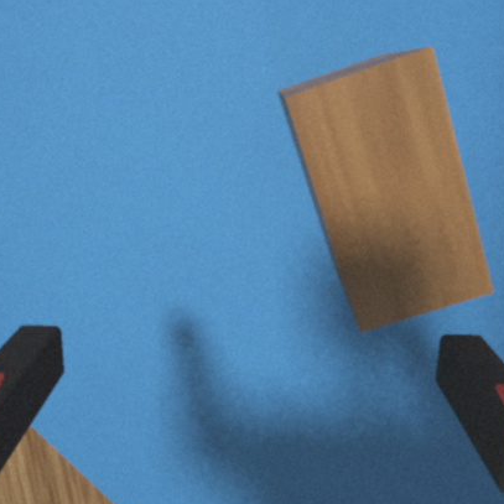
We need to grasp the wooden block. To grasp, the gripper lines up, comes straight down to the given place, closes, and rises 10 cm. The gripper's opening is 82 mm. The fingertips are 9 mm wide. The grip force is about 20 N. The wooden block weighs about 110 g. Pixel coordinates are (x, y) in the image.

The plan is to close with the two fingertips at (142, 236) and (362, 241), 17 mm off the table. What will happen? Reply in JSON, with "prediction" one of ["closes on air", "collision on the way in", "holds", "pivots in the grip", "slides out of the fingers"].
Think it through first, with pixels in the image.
Way in: a finger hits the wooden block at (418, 265).
Answer: {"prediction": "collision on the way in"}
